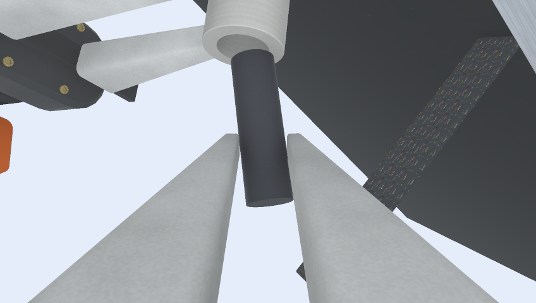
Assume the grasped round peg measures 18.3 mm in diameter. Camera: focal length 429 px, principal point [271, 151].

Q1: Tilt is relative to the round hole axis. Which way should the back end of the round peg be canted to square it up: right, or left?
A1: It should be canted left.

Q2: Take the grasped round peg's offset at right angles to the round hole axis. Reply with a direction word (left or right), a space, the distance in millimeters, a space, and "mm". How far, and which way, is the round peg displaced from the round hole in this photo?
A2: right 4.4 mm

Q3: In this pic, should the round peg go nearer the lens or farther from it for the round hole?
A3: Nearer

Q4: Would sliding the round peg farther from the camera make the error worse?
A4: Yes

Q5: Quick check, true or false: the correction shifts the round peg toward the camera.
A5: True
